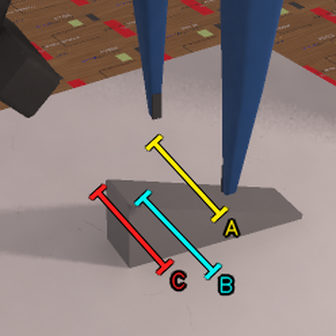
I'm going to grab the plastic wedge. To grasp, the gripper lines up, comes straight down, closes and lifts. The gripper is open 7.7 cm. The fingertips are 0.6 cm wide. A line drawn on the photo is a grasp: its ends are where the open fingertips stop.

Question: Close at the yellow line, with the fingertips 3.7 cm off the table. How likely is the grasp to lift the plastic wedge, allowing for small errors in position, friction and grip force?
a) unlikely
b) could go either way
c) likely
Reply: a
